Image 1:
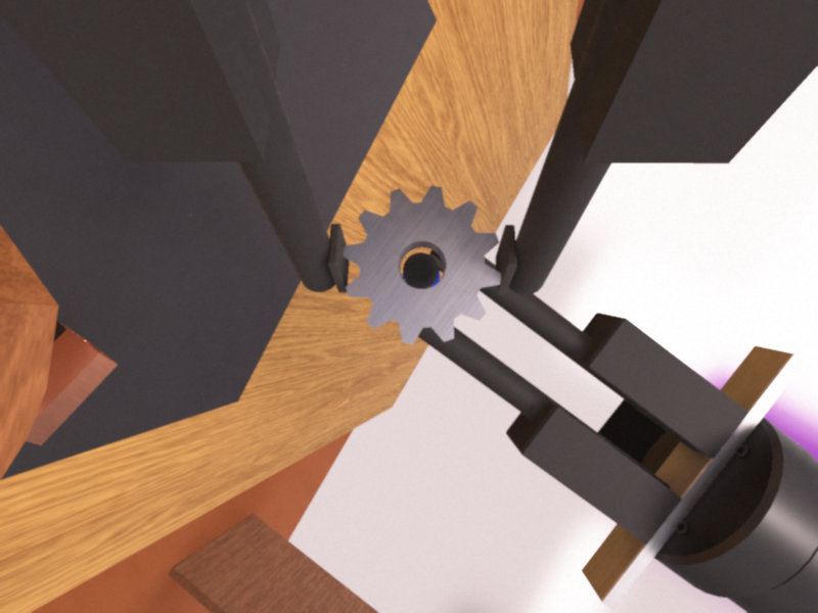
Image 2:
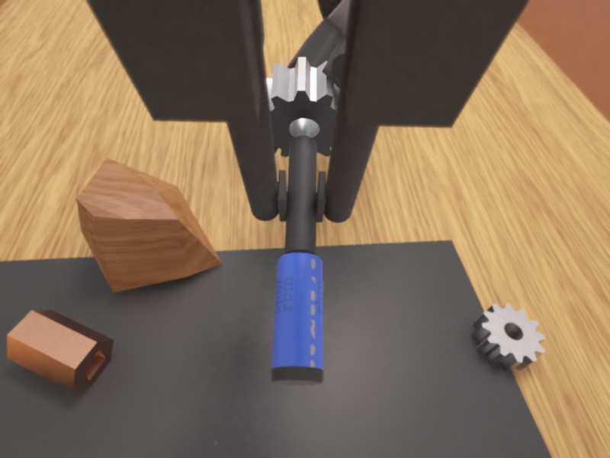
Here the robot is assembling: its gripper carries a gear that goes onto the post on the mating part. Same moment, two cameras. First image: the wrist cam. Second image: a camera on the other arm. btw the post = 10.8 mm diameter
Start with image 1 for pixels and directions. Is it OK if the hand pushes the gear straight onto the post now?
Yes. It's lined up and straight, so push it straight on.
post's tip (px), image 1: [420, 270]
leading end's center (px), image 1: [422, 268]
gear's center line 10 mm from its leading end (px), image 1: [422, 266]
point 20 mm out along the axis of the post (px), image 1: [420, 265]
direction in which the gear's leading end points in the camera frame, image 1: [0.03, -0.02, 1.00]
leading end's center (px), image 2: [304, 129]
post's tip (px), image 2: [303, 141]
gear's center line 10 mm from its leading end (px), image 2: [304, 110]
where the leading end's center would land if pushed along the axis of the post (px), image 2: [303, 140]
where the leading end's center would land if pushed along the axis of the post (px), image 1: [422, 270]
